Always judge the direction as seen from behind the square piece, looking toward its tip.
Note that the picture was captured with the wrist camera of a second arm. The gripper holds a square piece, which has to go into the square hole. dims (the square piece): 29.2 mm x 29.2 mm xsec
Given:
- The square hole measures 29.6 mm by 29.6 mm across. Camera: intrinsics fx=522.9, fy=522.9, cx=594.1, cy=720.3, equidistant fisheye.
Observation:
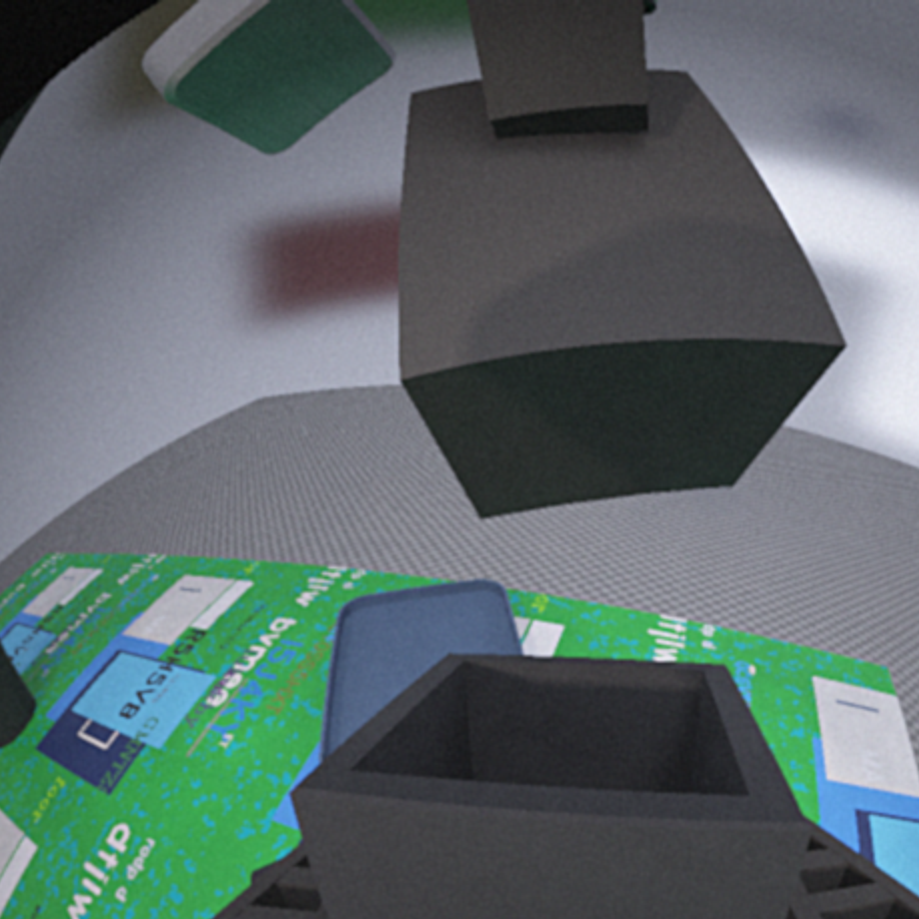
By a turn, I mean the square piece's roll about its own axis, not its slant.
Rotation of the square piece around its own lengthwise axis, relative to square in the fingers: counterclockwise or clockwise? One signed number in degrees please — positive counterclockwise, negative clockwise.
+10

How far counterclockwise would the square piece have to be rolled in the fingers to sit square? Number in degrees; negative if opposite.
-10

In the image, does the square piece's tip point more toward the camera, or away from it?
Toward
